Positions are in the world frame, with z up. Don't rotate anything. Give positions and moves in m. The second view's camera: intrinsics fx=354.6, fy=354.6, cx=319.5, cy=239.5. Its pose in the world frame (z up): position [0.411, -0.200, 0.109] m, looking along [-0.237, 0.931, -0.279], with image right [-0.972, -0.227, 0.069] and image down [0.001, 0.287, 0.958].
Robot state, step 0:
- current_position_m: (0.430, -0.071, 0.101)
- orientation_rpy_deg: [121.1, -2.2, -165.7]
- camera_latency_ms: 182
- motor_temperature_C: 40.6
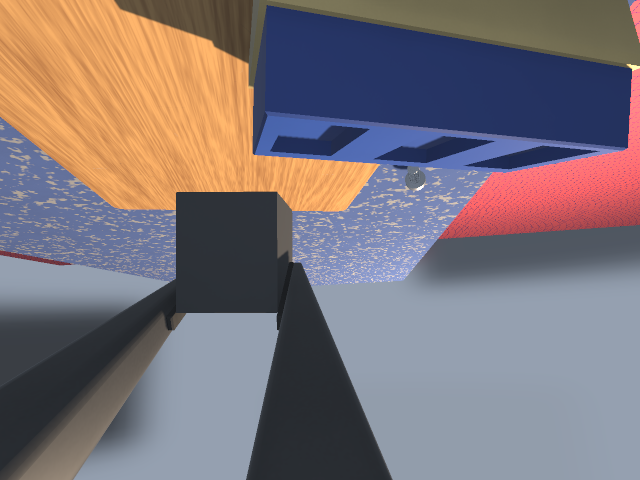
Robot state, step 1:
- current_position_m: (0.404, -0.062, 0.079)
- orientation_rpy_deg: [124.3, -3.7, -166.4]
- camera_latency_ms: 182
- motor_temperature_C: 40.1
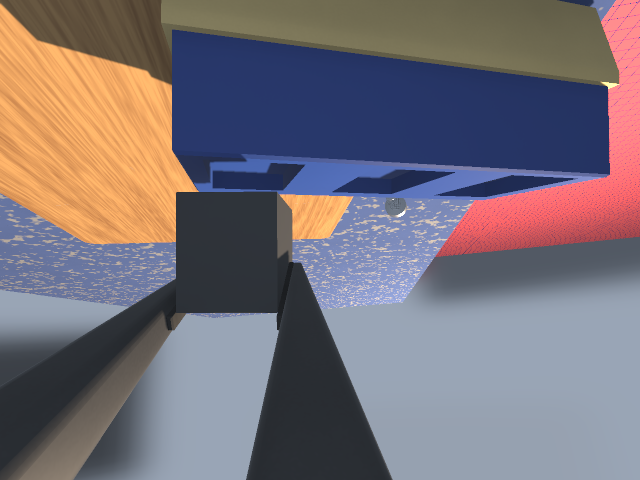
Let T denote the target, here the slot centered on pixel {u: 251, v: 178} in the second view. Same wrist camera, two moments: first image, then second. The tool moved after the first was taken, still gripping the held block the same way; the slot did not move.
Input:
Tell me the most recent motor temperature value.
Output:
40.1 C
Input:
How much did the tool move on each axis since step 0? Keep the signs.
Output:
(-0.026, 0.009, -0.022)
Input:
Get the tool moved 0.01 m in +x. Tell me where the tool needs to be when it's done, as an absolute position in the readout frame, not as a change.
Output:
(0.414, -0.062, 0.079)
